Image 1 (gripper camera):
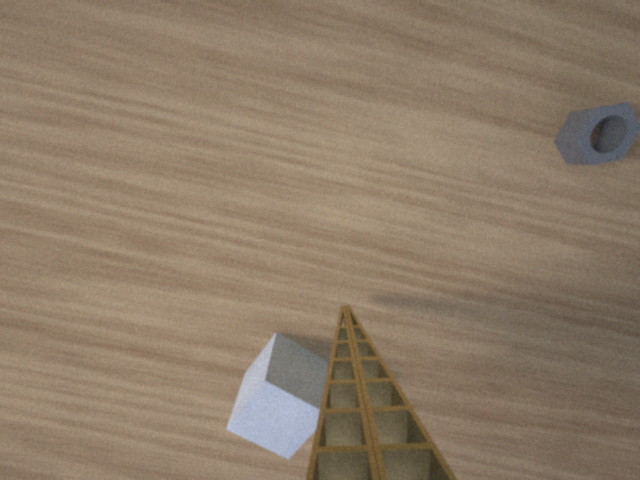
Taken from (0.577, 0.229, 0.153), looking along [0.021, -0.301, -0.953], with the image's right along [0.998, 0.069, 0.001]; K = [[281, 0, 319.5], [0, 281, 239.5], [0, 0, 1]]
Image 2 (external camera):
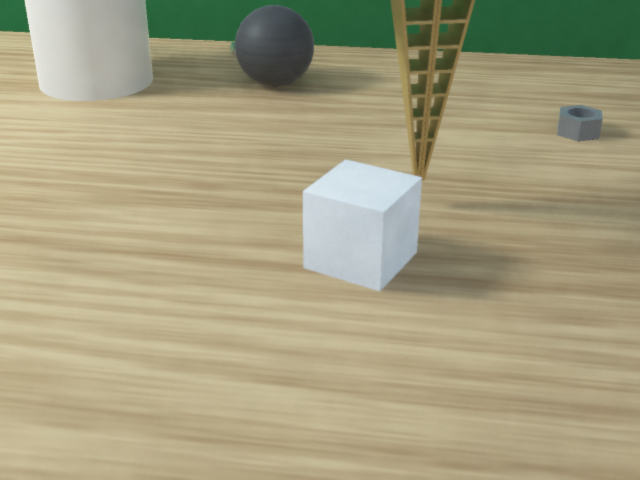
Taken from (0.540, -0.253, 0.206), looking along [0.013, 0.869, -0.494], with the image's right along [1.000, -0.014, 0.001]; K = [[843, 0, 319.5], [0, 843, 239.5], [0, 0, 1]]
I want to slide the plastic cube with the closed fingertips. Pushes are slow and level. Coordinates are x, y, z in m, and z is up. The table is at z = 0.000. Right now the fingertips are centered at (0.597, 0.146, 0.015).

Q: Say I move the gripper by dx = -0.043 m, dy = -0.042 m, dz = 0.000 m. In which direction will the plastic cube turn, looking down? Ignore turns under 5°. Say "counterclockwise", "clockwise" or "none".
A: counterclockwise

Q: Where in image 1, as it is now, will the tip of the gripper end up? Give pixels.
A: (266, 366)
